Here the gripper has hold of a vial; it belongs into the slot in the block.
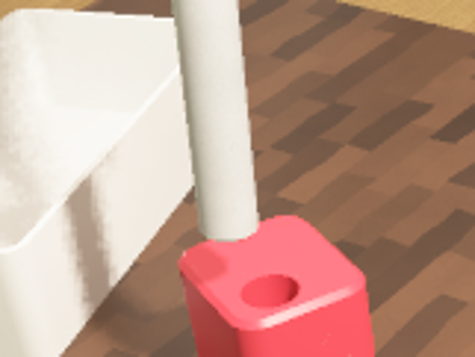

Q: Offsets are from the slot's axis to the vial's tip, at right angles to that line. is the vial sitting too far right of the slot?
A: no
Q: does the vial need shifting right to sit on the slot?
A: yes
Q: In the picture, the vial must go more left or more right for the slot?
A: More right
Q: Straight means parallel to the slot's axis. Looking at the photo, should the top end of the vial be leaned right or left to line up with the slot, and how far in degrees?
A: Left, 4.4°
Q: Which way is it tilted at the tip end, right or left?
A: left
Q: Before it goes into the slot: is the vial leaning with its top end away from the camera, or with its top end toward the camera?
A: away
